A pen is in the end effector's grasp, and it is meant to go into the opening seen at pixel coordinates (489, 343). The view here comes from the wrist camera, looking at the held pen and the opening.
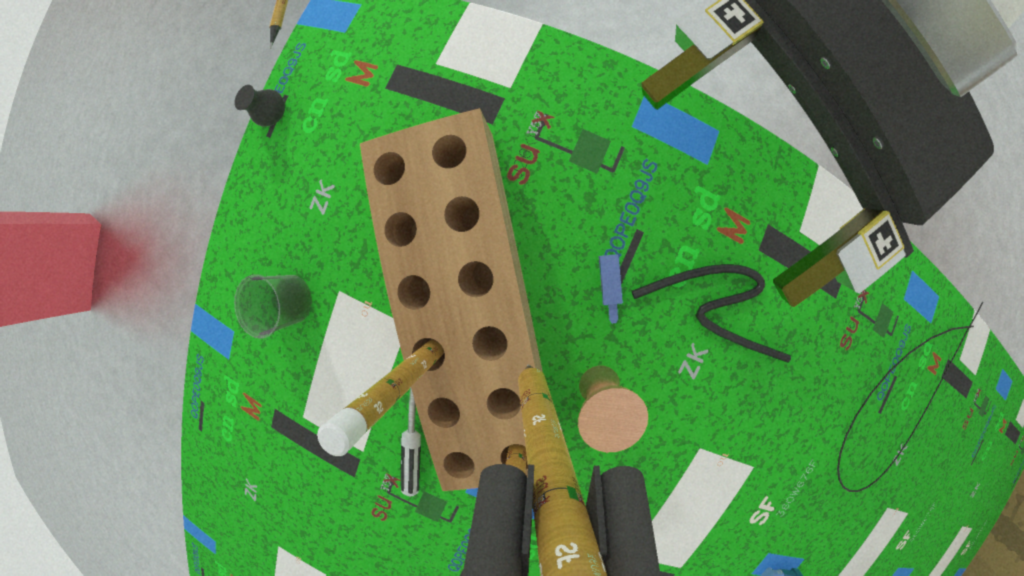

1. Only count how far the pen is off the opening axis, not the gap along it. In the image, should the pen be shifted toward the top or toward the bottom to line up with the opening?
Toward the top
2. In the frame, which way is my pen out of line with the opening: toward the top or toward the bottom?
bottom
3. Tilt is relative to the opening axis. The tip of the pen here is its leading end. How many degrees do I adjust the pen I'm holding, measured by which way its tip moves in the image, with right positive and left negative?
6°
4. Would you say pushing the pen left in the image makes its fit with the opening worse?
No
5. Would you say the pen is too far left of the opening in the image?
No
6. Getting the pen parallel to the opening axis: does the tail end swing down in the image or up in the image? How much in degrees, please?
up, 1 degree
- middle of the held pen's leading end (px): (528, 365)
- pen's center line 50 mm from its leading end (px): (538, 411)
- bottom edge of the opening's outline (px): (490, 360)
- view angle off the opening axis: 15 degrees
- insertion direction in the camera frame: [0.08, -0.09, 0.99]
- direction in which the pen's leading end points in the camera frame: [-0.02, -0.11, 0.99]
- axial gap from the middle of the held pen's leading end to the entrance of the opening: 24.3 mm
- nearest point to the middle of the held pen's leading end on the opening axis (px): (482, 356)
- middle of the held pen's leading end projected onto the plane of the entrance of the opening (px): (530, 351)
